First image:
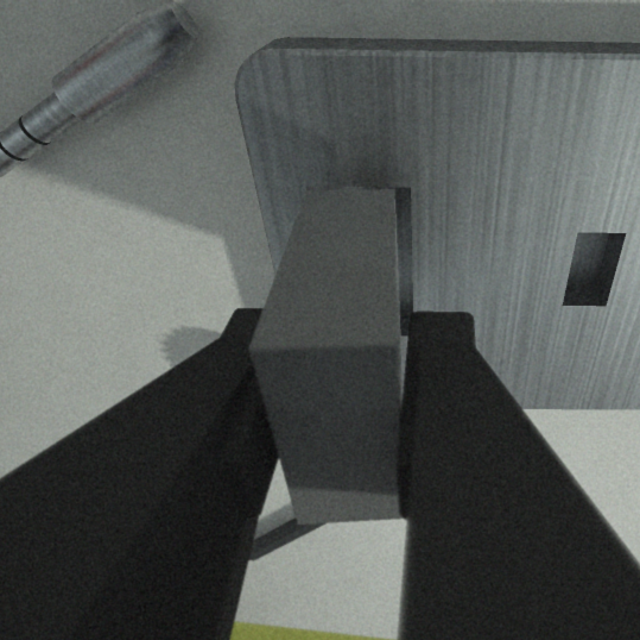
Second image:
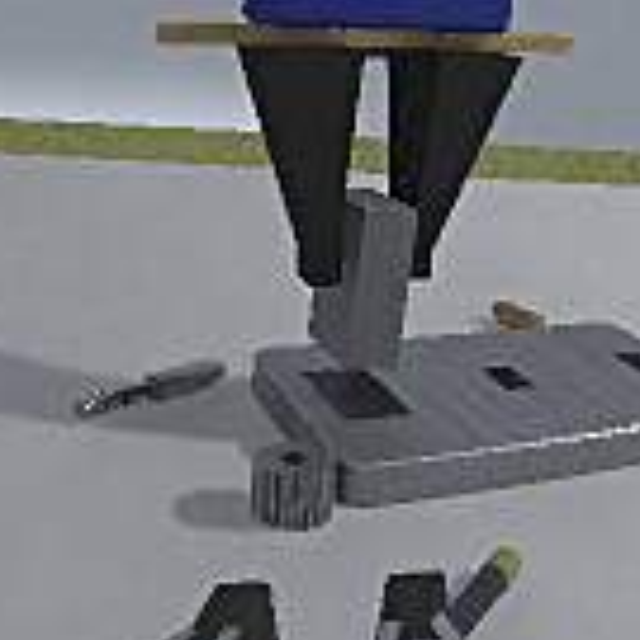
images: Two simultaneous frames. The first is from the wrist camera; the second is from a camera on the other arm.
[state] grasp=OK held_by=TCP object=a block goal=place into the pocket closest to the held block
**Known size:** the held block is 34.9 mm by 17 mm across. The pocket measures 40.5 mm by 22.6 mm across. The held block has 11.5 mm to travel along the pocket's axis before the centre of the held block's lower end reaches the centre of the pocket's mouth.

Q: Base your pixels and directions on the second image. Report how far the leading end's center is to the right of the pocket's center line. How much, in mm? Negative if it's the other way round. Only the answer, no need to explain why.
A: -2
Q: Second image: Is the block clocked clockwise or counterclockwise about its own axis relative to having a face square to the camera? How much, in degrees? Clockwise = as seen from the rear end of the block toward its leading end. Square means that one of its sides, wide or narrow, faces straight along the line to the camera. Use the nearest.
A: counterclockwise, 23°
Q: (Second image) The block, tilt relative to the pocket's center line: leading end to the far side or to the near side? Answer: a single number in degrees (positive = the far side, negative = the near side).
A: -3
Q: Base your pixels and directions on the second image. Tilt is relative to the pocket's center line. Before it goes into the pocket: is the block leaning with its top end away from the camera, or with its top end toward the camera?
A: away
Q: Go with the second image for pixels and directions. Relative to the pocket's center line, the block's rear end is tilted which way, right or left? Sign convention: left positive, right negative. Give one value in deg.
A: -3
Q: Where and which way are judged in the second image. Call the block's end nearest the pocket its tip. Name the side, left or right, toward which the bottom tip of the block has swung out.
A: left
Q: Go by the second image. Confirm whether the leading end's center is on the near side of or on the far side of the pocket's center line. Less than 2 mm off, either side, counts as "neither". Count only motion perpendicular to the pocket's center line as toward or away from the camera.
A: far side
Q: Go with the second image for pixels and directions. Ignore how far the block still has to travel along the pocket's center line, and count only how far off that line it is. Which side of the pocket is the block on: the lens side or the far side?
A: the far side
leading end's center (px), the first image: (358, 269)
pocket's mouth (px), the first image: (365, 269)
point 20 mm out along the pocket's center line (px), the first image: (356, 317)
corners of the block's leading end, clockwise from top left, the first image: (306, 190), (394, 188), (400, 334), (328, 336)
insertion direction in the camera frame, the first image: [-0.01, -0.65, 0.76]
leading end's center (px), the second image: (350, 352)
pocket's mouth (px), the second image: (355, 392)
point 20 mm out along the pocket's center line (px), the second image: (359, 334)
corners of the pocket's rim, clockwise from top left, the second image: (301, 372), (364, 367), (414, 414), (344, 421)
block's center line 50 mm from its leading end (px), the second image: (369, 199)
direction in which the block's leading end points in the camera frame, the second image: [-0.12, 0.99, 0.11]
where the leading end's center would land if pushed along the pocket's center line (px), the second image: (348, 385)
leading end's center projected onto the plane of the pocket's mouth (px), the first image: (364, 244)
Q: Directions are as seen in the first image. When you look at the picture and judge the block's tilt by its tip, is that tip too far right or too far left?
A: The tip is too far left.
